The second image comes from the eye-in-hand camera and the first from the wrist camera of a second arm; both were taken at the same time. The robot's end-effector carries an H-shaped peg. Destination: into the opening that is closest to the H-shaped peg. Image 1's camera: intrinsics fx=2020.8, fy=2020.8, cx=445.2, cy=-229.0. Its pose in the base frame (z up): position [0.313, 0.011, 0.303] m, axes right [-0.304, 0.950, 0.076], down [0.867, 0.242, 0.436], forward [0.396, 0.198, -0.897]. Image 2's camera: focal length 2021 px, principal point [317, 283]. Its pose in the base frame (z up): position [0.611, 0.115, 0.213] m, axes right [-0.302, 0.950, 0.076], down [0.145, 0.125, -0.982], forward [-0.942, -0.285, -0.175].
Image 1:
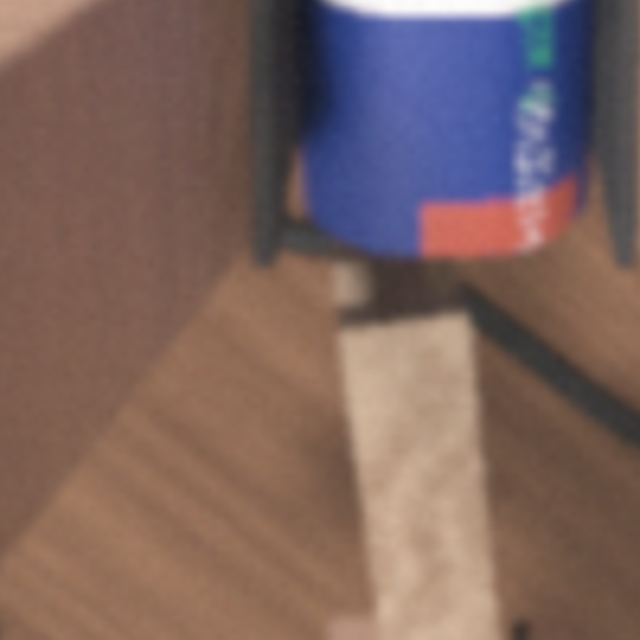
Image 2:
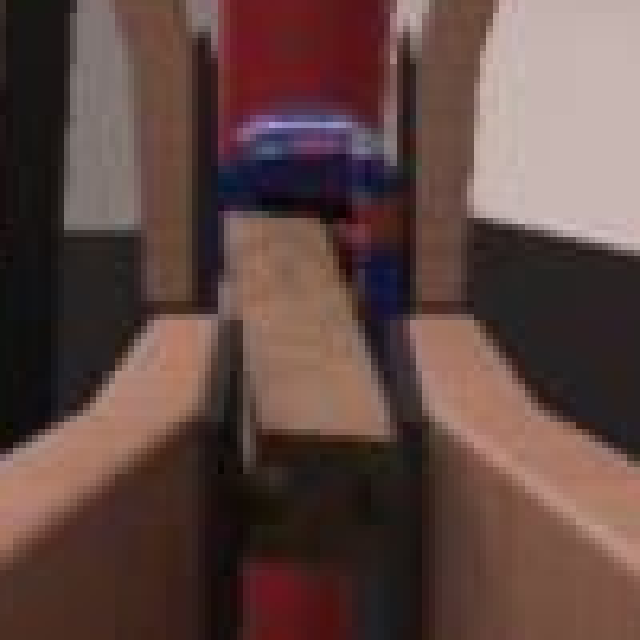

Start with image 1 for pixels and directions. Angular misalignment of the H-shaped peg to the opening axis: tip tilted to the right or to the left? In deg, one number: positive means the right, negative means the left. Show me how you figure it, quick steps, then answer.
Tip at [397, 277]
30 mm back along its center line: [427, 535]
If it were straight, that would be at [401, 552]
The difference has a component of 26.6 px to the right
At about 11.68 px/mm, that's 26.6 / 11.68 = 2.3 mm
Its back end leans asin(2.3 / 30) = 4° that way, so its tip points to the left
=> -4
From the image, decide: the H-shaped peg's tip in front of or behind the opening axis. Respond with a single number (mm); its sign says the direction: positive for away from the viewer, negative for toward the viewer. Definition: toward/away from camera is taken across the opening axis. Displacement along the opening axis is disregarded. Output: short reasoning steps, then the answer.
Tip at [397, 277], opening at [444, 166]
Gap along the axis ≈ 10.9 mm
Pushed straight in, it lands at [395, 165]
Its miss has a component of 1.8 px away from the viewer
Scale that way ≈ 8.18 px/mm
Offset = 1.8 / 8.18 = 0.2 mm
=> 0.2
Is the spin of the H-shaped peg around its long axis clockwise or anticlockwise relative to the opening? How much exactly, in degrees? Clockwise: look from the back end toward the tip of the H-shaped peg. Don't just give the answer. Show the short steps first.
Across its tip, its midline runs from [334, 286] to [460, 269]
Matched to the opening, that would run from [334, 281] to [460, 273]
So it's rolled about 6° clockwise
=> clockwise, 6°
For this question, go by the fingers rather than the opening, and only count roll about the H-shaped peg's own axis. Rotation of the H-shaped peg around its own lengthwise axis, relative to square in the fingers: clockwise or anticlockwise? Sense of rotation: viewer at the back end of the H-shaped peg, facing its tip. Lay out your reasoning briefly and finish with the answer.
Across its tip, its midline runs from [334, 286] to [460, 269]
Square in the fingers, that would run from [334, 281] to [460, 274]
So it's rolled about 6° clockwise
=> clockwise
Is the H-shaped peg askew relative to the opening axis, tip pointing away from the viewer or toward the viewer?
toward
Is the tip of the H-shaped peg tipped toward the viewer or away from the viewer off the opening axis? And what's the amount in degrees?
toward, 3°
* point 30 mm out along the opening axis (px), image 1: [444, 459]
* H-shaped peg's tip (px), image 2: [268, 261]
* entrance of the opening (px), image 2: [303, 243]
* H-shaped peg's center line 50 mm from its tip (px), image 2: [300, 405]
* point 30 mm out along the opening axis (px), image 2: [302, 295]
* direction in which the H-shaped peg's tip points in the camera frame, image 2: [-0.08, -0.24, 0.97]
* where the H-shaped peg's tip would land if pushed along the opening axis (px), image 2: [270, 244]
